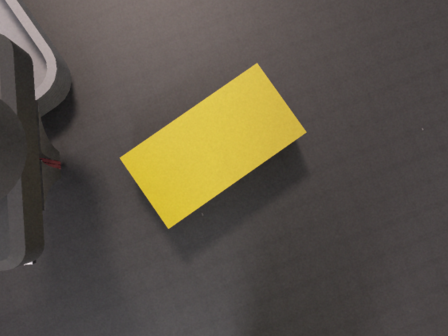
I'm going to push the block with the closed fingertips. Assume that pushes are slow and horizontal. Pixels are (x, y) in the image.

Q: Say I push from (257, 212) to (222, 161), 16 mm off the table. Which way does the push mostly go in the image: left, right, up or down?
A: up

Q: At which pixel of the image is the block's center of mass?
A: (213, 148)

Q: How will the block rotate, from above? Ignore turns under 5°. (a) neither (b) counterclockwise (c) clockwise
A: a
